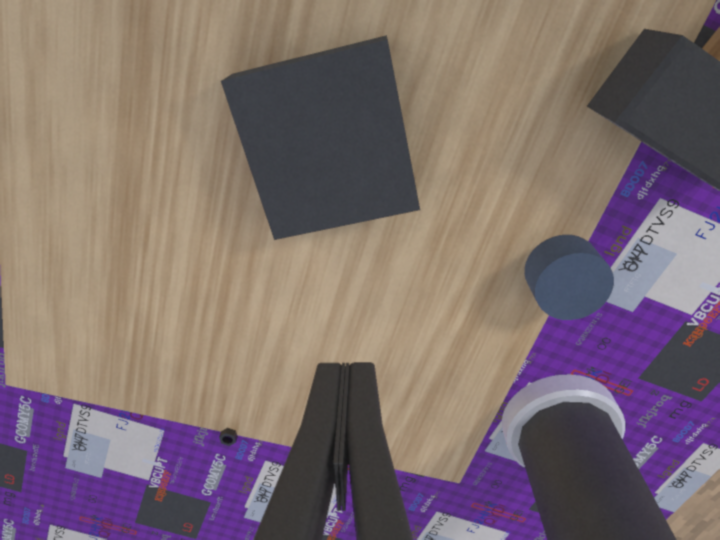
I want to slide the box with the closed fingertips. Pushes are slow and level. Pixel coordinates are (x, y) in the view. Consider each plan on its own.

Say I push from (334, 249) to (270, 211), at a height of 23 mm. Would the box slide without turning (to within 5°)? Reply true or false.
false

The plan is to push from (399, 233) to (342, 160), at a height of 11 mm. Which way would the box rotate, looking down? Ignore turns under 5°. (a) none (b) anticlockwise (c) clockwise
a

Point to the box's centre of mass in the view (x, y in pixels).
(327, 142)

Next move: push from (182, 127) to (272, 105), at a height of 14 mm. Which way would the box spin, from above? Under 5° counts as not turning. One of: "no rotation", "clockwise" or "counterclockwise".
clockwise

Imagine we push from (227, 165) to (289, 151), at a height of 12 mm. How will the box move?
It slides along with almost no turn.

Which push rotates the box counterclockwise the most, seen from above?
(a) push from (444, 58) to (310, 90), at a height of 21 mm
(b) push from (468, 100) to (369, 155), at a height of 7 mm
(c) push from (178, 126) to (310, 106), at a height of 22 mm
(a)
